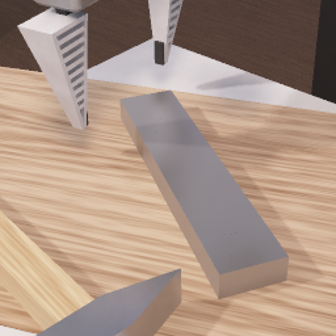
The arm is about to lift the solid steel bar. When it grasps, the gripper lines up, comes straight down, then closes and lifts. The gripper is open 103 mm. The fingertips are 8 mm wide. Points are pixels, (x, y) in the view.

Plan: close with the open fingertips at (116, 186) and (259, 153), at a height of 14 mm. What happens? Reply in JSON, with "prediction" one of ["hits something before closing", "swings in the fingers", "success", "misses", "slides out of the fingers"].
{"prediction": "success"}
